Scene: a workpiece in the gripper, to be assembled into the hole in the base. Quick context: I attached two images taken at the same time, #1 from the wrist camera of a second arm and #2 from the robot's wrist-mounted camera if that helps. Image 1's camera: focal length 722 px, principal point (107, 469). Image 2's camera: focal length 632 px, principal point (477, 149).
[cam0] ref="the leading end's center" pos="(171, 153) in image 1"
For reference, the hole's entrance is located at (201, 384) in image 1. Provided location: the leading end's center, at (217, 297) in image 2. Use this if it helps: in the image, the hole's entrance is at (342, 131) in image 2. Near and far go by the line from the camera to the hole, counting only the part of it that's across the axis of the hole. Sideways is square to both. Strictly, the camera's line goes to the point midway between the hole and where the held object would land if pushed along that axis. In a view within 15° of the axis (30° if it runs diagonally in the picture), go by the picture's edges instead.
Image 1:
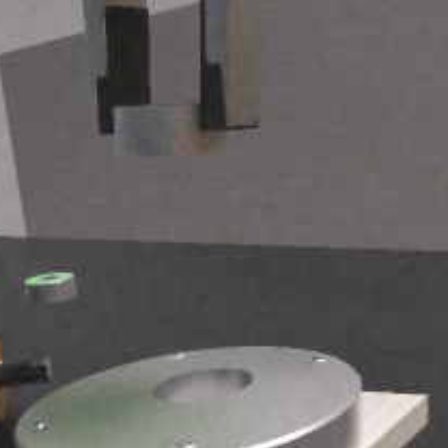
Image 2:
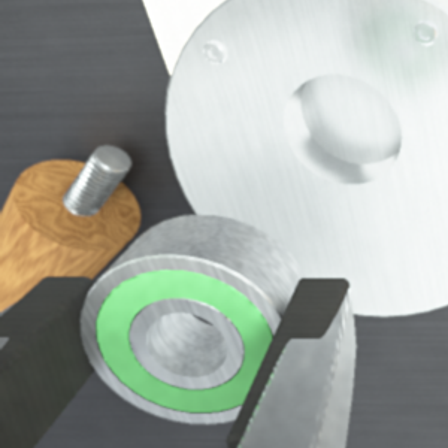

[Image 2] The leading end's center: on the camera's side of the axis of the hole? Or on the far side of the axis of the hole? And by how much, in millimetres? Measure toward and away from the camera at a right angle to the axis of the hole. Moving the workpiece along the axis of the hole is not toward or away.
camera's side, 0.6 mm

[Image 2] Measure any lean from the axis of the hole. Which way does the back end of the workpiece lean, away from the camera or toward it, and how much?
Toward the camera, 8 degrees.

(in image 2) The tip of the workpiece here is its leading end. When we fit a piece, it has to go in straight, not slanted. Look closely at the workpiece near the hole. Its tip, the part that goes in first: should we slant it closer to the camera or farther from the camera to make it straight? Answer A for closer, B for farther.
A

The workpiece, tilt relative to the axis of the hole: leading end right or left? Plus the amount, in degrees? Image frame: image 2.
left, 3 degrees

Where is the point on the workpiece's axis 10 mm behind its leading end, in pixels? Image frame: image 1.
(171, 112)

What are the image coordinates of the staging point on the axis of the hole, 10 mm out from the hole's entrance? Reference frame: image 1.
(197, 353)

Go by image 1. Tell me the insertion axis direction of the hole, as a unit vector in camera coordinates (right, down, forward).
[0.18, 0.91, 0.38]

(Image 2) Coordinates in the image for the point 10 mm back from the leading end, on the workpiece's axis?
(192, 337)

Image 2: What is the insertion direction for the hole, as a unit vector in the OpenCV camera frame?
[0.13, -0.44, 0.89]

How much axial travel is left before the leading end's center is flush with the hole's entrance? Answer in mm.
66.9 mm

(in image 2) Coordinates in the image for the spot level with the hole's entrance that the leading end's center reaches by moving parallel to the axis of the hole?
(344, 130)

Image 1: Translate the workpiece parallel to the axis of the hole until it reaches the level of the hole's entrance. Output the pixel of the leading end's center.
(204, 384)
